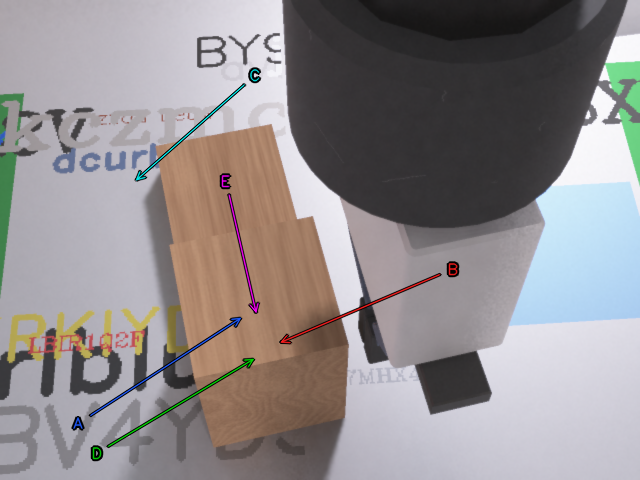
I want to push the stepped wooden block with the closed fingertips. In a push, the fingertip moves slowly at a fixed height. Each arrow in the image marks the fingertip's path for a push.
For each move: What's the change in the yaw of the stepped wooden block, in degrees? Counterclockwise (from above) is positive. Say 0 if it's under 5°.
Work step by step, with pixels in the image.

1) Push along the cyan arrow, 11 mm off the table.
Center of mass: (252, 298)
Path: (244, 84) to (136, 179)
Looking along the push, its line passes 72 mm right of the center of mass.
Pushing on the right turns it counterclockwise.
Answer: 16
